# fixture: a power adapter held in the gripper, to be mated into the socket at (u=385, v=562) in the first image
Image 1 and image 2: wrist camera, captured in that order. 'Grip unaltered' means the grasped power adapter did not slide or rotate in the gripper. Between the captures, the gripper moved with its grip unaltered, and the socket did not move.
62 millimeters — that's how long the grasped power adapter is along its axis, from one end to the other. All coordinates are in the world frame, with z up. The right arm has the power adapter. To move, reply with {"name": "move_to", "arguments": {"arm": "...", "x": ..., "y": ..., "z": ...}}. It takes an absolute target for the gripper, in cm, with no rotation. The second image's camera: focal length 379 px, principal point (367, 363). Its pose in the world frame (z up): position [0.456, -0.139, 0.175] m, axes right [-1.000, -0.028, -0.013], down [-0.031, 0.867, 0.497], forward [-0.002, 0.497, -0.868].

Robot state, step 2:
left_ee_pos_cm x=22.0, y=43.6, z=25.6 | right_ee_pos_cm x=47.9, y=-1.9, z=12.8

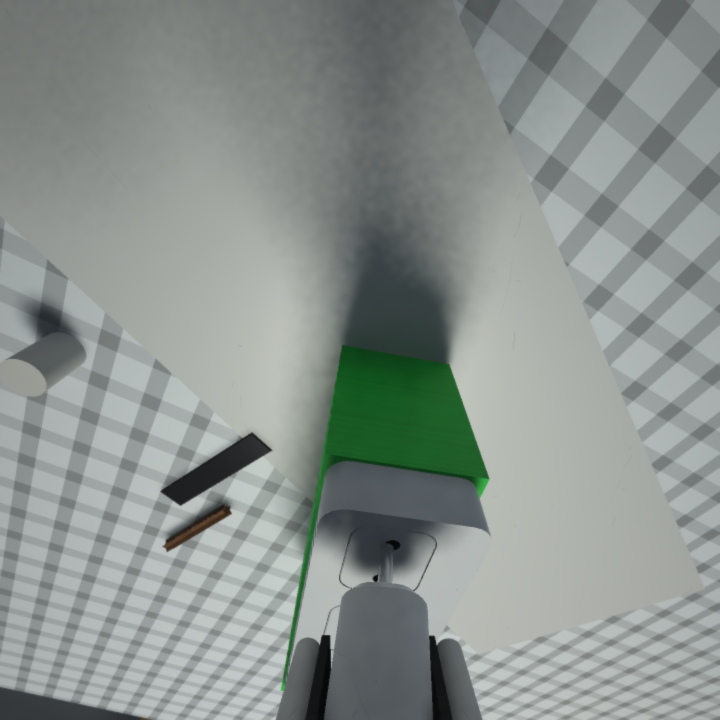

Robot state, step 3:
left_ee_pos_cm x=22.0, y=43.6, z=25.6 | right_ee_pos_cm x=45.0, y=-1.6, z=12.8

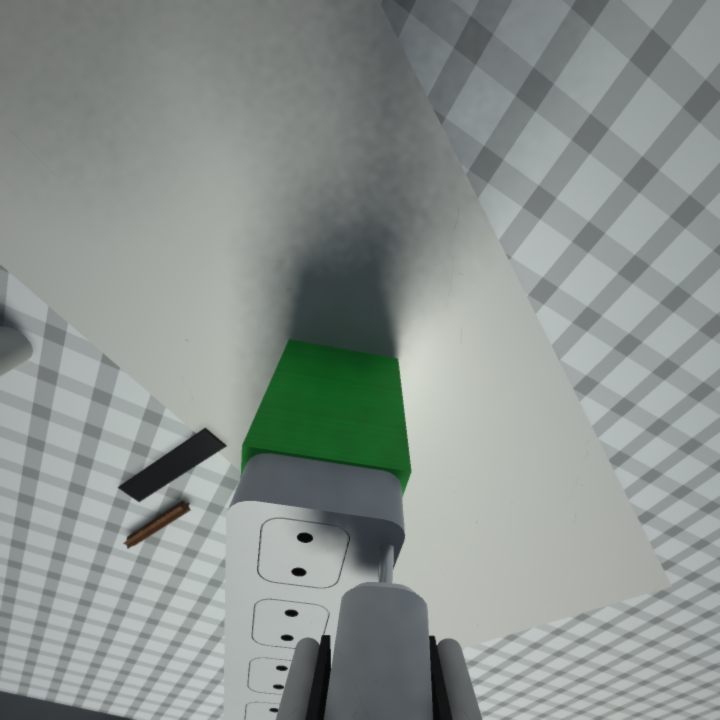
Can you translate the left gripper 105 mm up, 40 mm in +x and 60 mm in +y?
{"name": "move_to", "arguments": {"arm": "left", "x": 26.0, "y": 49.6, "z": 36.1}}
